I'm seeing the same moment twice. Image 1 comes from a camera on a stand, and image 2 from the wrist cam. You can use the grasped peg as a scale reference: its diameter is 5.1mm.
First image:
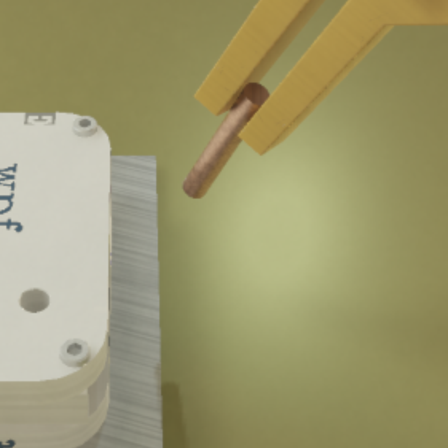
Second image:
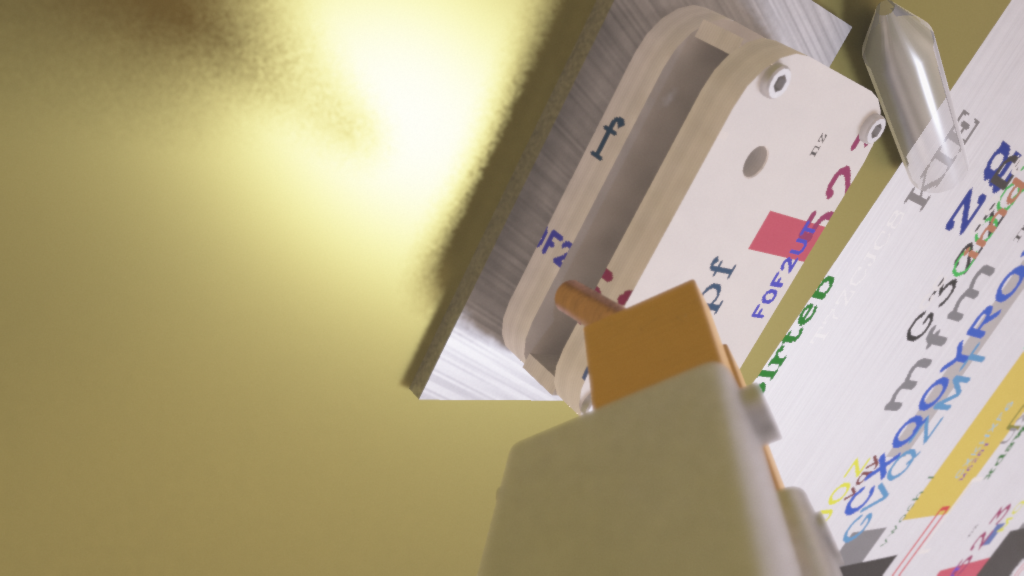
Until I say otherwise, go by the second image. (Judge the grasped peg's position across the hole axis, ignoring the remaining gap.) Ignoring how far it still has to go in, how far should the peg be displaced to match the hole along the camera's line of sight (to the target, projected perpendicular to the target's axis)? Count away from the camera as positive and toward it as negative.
+23.8 mm

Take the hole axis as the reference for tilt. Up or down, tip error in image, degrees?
Down 7.8°

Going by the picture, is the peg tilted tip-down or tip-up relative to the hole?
tip-down

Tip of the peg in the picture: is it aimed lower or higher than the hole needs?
lower

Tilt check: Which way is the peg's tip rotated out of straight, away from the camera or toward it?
The tip is rotated 20.6° away from the camera.

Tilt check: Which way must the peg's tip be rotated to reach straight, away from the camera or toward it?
The tip must be rotated 20.6° toward the camera.

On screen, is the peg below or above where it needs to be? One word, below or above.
below

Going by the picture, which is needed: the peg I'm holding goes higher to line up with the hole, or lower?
higher
